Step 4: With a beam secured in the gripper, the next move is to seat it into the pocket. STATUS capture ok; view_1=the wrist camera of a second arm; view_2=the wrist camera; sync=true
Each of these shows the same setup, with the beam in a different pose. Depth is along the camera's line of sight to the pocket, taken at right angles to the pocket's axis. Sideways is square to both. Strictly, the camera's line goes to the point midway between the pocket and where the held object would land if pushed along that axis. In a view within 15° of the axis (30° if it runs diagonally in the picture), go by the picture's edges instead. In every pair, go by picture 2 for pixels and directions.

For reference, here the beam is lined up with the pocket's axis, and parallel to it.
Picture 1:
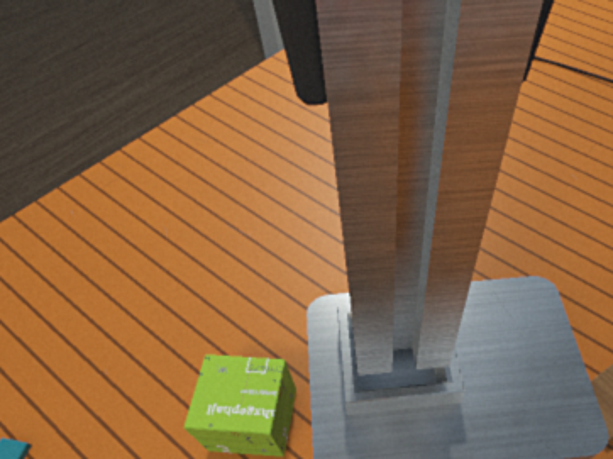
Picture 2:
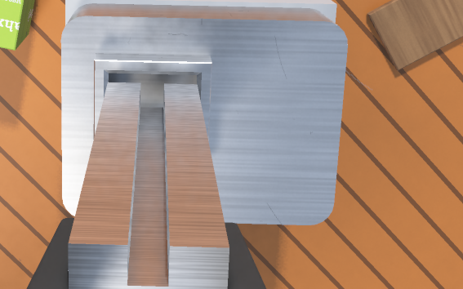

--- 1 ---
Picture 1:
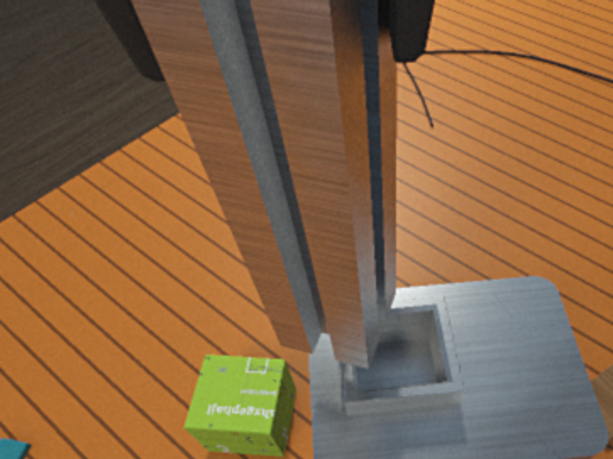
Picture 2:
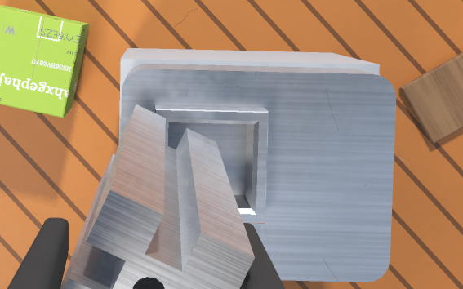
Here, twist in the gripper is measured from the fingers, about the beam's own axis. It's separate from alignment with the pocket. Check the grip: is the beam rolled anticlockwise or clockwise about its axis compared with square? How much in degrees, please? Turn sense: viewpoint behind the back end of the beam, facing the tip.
24° clockwise
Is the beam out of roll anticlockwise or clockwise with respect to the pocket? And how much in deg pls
24° clockwise
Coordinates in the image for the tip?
(157, 162)
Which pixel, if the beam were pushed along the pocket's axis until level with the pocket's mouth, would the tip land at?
(157, 154)
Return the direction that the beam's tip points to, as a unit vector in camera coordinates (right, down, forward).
[0.04, -0.06, 1.00]

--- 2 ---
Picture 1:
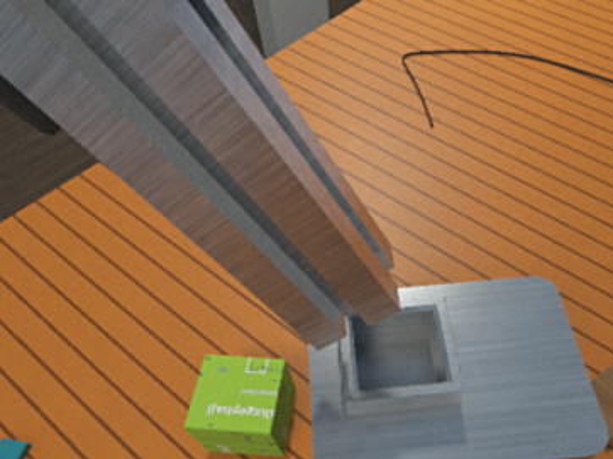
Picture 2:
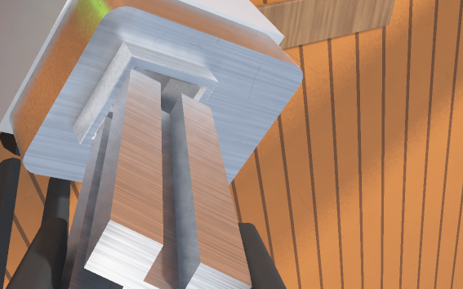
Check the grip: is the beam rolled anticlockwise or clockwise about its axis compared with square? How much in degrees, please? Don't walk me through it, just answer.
26° clockwise
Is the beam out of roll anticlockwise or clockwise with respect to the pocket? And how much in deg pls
1° anticlockwise
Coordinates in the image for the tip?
(150, 125)
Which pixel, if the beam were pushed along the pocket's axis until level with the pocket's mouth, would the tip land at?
(130, 90)
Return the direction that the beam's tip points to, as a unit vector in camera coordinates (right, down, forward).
[0.02, -0.22, 0.97]
